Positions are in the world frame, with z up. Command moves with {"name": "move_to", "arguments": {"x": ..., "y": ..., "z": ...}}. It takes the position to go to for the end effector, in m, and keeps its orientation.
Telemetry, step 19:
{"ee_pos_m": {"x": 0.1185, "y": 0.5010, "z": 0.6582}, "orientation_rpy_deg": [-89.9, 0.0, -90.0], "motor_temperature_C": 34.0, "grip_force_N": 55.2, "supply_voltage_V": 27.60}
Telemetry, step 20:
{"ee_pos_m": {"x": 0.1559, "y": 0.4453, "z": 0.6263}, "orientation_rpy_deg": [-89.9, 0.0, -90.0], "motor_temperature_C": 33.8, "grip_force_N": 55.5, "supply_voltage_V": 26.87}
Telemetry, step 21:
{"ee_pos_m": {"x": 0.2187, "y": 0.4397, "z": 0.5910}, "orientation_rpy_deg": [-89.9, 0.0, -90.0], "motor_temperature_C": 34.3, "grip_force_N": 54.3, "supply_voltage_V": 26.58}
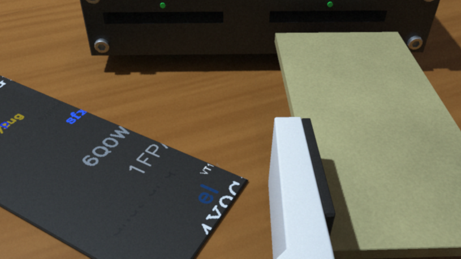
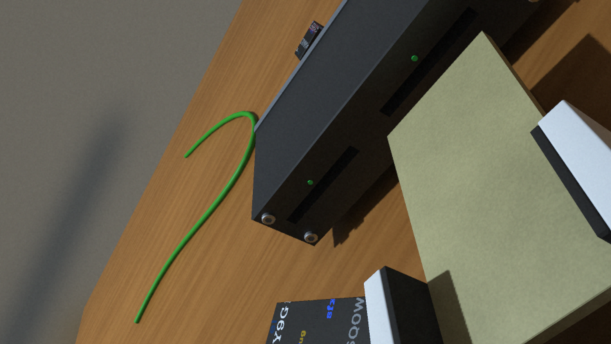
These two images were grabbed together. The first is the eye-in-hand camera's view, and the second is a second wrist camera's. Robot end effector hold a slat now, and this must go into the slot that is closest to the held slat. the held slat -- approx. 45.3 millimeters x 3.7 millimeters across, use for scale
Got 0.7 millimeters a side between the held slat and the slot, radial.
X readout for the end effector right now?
0.2187

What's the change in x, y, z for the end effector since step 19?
{"x": 0.1002, "y": -0.0613, "z": -0.0672}

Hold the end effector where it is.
{"name": "move_to", "arguments": {"x": 0.2187, "y": 0.4397, "z": 0.5910}}
